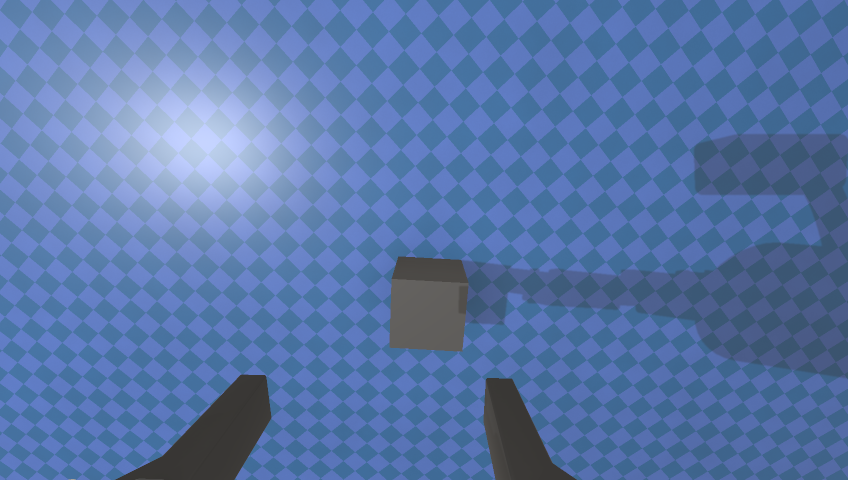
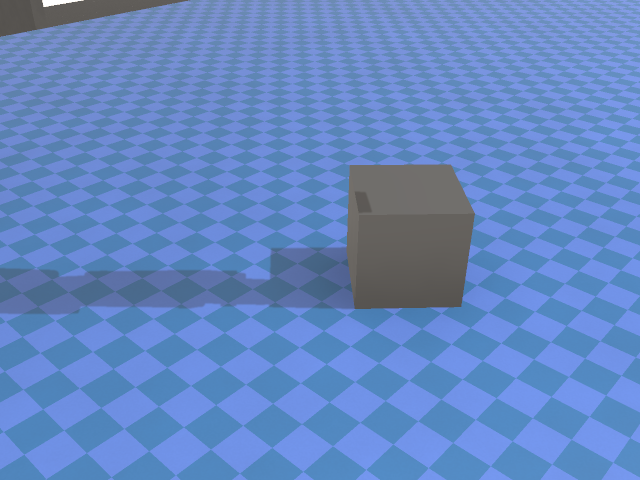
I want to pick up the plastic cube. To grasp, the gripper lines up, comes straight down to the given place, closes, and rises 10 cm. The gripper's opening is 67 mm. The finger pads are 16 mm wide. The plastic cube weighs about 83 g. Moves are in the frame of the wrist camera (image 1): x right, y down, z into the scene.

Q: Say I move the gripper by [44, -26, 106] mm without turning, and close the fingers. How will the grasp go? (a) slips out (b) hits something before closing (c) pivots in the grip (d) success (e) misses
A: b
